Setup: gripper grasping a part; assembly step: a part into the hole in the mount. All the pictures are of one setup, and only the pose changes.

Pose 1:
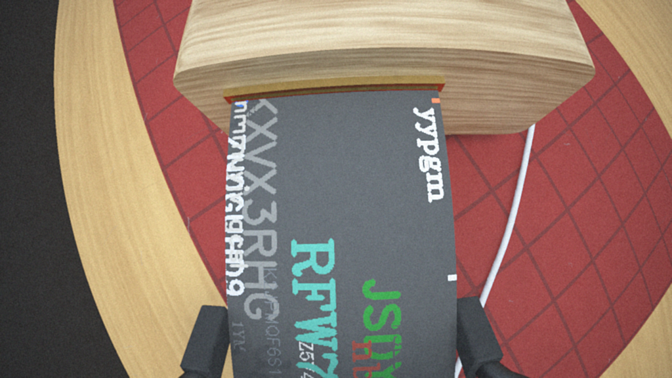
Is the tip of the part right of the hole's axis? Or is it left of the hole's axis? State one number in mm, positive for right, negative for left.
0
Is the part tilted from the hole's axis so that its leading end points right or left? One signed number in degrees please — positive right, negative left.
0
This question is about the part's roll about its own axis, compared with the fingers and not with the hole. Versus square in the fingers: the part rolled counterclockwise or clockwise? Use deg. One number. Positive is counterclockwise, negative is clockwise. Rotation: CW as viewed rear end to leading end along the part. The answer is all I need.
3

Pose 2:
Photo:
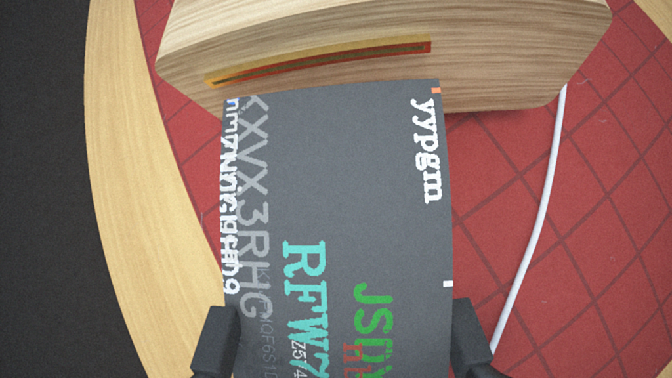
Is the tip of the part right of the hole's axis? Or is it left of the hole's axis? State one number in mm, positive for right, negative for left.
4
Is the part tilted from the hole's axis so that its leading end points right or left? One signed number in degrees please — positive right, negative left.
-1
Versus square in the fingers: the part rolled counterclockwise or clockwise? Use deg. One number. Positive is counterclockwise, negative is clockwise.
10

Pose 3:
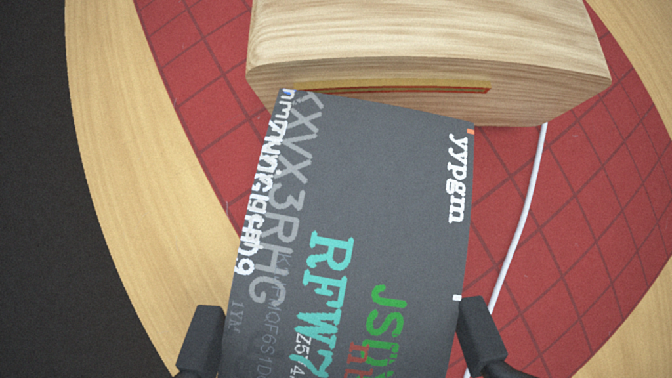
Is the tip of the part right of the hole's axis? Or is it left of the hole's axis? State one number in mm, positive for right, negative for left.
-5
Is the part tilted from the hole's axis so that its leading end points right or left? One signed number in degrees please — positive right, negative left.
10
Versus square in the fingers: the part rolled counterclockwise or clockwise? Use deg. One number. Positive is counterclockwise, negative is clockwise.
-1

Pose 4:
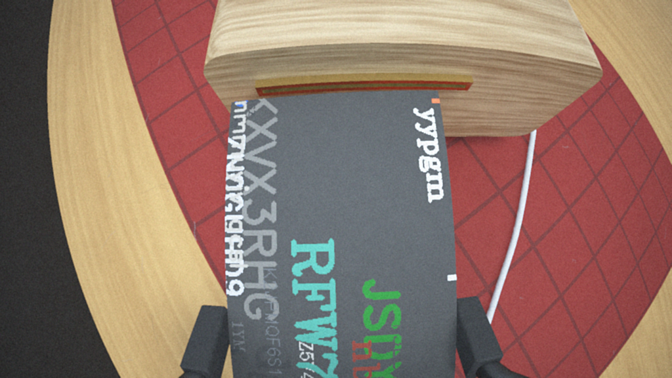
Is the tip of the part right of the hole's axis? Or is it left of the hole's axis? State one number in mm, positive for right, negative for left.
-9
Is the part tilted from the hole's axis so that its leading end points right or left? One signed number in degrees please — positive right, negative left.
1
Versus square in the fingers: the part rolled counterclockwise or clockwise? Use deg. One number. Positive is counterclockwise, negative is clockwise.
3

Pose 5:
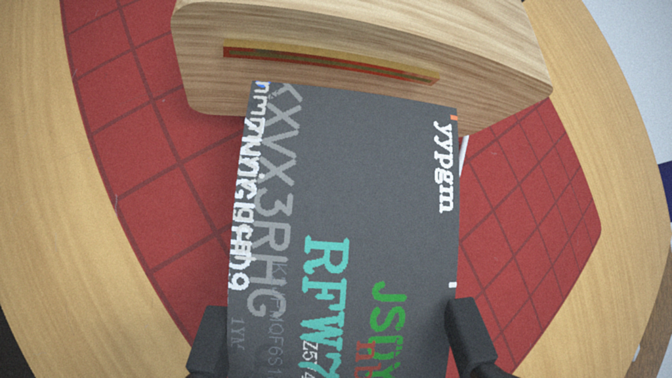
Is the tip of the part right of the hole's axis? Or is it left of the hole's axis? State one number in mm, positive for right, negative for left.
5
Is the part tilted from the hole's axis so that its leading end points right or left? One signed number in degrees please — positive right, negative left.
6
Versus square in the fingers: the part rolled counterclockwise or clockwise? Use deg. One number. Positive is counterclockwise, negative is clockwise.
-9

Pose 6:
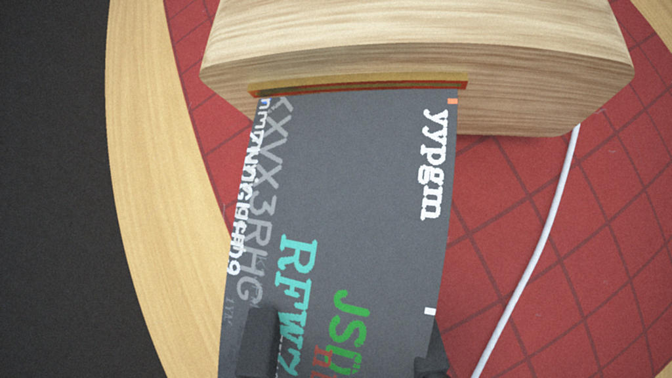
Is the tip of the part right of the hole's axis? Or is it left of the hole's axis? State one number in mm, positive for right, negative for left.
-2
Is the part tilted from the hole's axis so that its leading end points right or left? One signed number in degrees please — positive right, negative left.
5
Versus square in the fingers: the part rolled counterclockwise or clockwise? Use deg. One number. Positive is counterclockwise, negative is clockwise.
25

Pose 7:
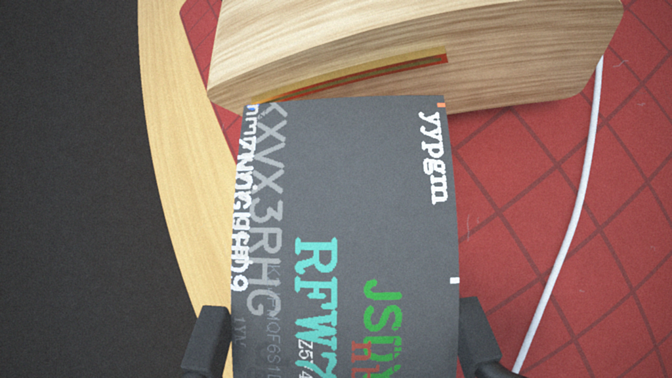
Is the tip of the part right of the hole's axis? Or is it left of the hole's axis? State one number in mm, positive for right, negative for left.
0
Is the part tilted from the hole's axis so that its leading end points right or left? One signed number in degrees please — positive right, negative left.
2
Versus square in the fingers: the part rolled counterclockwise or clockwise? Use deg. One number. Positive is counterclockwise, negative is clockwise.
6

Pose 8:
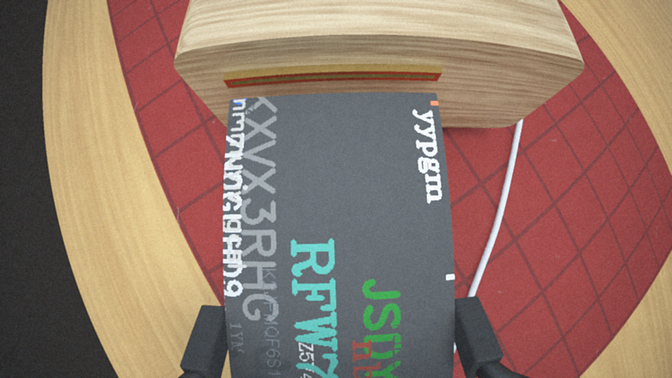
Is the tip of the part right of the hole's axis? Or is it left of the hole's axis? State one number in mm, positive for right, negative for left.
0
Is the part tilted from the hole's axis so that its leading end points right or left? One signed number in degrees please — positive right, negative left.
0
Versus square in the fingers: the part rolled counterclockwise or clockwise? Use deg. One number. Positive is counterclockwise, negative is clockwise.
0
